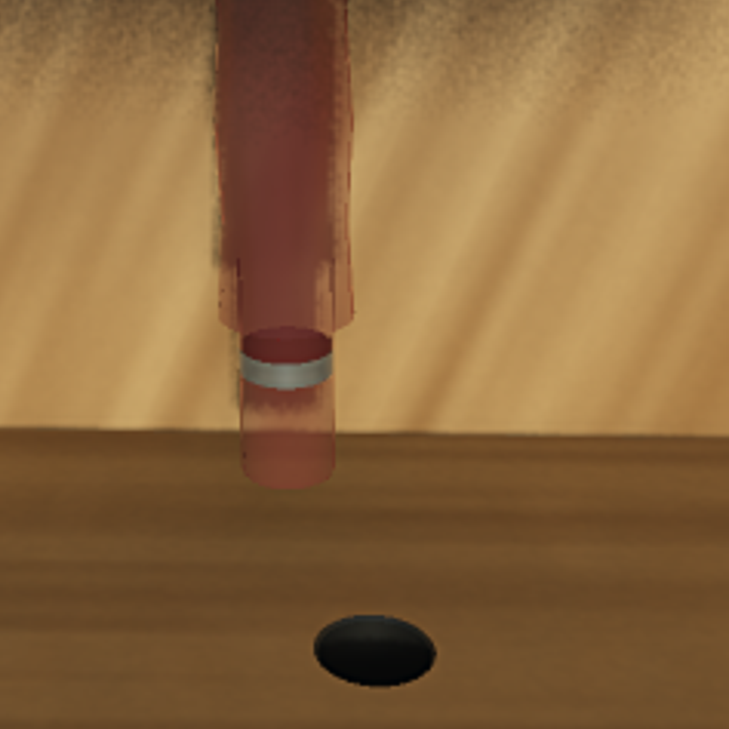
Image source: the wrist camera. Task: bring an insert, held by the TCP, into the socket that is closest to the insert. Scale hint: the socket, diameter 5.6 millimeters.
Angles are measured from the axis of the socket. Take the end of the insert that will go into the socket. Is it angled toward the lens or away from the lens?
Toward the lens

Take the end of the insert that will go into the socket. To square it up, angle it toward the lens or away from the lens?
Away from the lens

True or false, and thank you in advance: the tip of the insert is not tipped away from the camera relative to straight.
True

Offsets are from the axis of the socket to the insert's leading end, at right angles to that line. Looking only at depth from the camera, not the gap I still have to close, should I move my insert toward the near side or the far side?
Toward the near side.

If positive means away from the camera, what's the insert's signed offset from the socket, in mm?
+11 mm

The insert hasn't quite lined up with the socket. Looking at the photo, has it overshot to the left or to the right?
It has overshot to the left.

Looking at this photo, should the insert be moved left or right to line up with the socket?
It should be moved right.

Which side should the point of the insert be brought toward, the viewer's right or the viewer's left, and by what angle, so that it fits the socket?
The viewer's left, 2°
